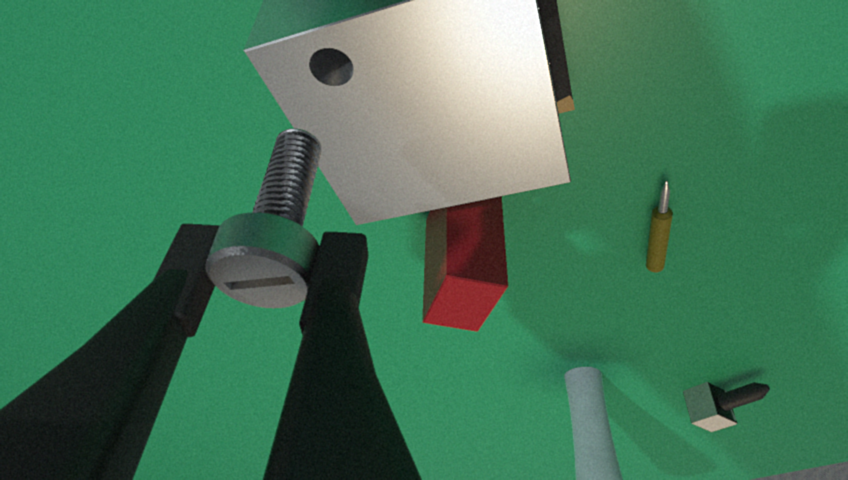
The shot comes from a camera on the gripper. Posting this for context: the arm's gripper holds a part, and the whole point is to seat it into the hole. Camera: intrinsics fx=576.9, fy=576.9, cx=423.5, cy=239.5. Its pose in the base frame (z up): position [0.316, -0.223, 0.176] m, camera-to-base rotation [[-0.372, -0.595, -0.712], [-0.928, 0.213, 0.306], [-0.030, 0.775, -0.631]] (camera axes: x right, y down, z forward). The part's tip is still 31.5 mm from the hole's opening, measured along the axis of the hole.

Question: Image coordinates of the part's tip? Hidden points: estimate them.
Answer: (299, 144)
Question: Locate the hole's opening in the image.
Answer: (331, 67)
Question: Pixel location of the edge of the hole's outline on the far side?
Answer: (327, 85)
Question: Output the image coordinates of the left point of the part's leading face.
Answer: (277, 138)
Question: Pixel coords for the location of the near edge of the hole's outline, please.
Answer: (336, 48)
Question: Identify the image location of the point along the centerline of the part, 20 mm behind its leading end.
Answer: (278, 216)
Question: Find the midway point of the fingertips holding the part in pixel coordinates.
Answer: (276, 239)
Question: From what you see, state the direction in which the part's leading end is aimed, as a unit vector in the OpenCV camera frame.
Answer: [0.07, -0.79, 0.61]
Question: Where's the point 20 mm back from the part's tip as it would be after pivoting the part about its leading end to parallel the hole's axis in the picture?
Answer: (282, 214)
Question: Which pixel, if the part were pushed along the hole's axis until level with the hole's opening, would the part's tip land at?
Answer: (320, 59)
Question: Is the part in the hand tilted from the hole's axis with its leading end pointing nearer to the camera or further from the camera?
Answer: nearer
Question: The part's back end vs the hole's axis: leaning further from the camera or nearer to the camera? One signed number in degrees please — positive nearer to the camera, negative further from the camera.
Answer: -2
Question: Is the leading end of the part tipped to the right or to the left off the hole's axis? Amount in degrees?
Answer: 2° right
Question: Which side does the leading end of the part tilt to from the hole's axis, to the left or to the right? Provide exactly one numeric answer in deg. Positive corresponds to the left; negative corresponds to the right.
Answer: -2
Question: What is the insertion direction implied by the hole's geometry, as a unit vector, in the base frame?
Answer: [0.00, 0.00, -1.00]
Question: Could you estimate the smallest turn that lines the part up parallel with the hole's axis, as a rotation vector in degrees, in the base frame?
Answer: [3, 1, 0]
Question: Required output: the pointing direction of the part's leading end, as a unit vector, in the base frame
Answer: [0.01, -0.05, -1.00]
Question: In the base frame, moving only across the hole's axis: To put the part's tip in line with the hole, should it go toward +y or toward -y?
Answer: -y
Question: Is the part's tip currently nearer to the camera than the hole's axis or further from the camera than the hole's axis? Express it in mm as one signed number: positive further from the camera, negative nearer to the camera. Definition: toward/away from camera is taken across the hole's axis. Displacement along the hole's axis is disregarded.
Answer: -1
